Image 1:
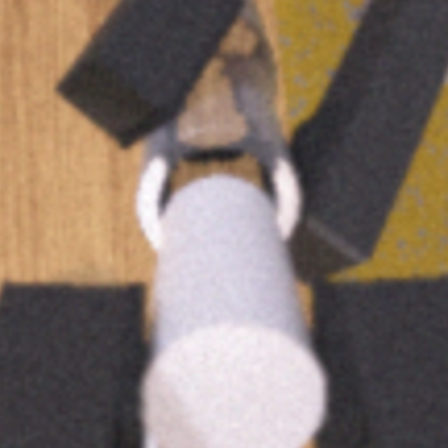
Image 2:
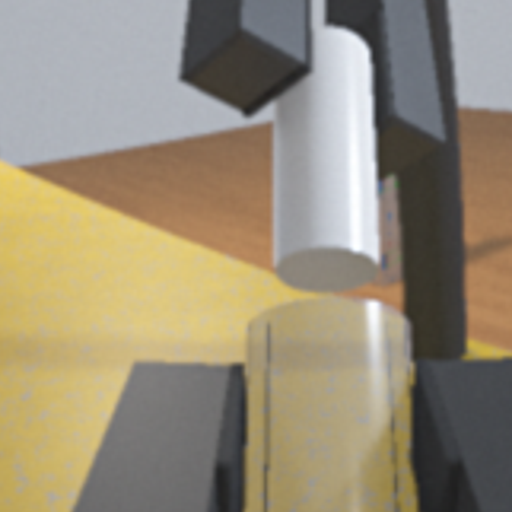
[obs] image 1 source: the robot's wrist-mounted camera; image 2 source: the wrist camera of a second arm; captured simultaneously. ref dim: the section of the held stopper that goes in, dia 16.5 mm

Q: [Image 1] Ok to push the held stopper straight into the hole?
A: Yes. It's lined up and straight, so guide it straight in.
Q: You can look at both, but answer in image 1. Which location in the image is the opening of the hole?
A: [218, 204]
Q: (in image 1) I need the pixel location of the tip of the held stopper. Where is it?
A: [220, 230]
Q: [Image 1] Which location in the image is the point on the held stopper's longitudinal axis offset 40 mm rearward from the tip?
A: [232, 389]
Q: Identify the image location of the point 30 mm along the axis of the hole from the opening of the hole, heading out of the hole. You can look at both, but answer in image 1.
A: [226, 301]
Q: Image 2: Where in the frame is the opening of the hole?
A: [327, 328]
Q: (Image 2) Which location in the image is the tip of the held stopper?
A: [326, 271]
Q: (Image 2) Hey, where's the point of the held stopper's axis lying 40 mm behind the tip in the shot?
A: [321, 70]
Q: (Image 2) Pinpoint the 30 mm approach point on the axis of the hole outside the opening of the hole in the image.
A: [323, 159]
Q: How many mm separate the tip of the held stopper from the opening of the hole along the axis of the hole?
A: 9.5 mm
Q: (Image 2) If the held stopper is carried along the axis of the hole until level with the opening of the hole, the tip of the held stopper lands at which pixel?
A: [328, 328]
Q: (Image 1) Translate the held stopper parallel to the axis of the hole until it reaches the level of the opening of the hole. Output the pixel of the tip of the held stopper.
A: [217, 203]
